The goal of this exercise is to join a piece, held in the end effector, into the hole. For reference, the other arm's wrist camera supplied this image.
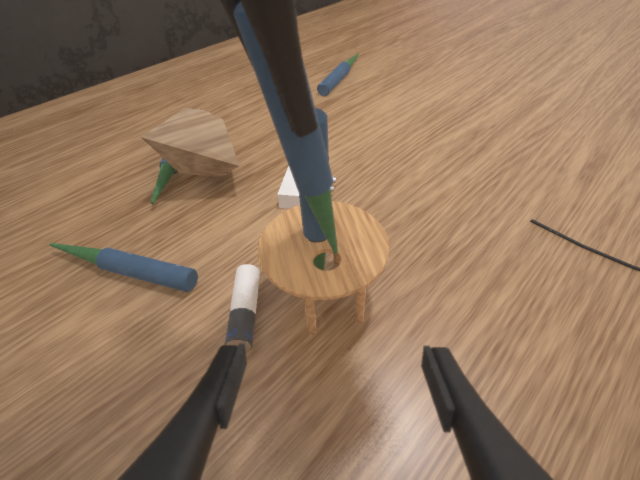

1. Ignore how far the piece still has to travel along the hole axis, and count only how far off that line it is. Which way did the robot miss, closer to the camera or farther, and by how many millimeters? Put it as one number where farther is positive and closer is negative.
+3 mm
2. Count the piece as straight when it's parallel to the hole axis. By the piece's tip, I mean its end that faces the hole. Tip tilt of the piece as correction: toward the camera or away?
As correction, the tip should be tilted 5° toward the camera.
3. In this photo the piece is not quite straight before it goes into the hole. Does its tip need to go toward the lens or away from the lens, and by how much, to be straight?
Toward the lens, 5°
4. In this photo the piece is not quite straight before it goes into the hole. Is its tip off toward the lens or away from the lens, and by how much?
Away from the lens, 5°
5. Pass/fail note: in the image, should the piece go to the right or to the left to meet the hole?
To the left
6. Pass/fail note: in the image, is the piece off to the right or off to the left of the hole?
Off to the right
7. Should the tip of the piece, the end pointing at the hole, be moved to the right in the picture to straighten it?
No
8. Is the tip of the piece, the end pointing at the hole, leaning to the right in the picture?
Yes
